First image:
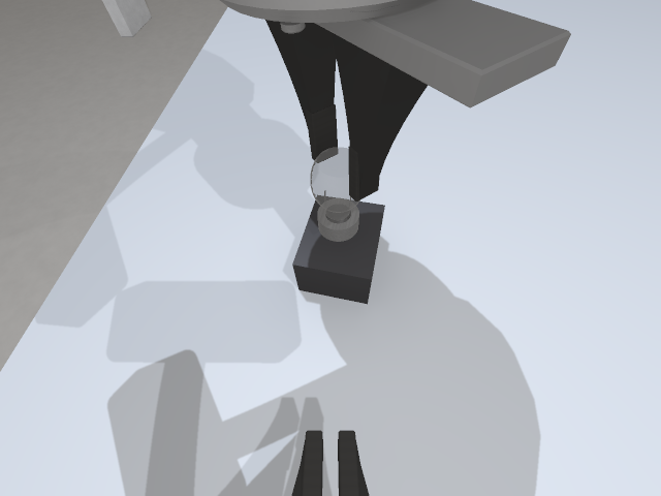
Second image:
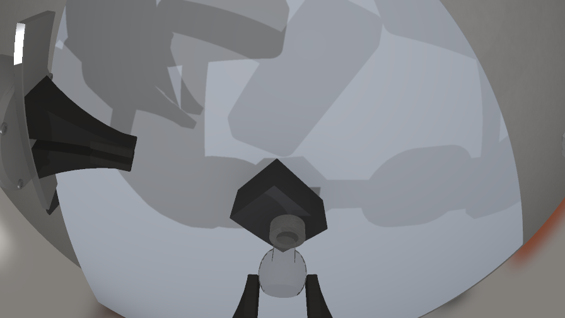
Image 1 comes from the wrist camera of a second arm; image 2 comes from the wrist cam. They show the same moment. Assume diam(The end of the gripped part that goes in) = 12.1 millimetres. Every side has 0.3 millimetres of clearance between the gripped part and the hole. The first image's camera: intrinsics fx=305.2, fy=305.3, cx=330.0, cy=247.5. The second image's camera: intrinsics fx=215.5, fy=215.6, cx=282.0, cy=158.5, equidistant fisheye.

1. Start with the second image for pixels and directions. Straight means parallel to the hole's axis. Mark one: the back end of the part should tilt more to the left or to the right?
right
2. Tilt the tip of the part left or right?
Left
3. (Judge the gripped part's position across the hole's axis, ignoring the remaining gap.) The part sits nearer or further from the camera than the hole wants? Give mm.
Nearer, 1 mm.
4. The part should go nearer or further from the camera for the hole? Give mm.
Further, 1 mm.
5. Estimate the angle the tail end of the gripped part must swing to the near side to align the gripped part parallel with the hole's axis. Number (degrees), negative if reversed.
1
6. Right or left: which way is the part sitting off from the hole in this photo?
left
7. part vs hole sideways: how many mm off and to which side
1 mm, left
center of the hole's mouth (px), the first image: [338, 213]
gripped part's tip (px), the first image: [337, 211]
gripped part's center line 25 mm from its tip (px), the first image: [338, 170]
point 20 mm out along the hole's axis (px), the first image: [337, 183]
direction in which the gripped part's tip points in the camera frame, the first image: [0.00, 0.56, 0.83]
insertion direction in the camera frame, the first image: [0.03, 0.57, 0.82]
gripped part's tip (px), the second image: [284, 242]
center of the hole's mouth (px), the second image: [287, 238]
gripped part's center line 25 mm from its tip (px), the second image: [281, 282]
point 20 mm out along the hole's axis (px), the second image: [286, 268]
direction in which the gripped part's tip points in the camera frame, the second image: [0.06, -0.53, 0.84]
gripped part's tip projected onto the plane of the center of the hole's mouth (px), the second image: [284, 236]
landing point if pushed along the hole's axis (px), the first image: [337, 216]
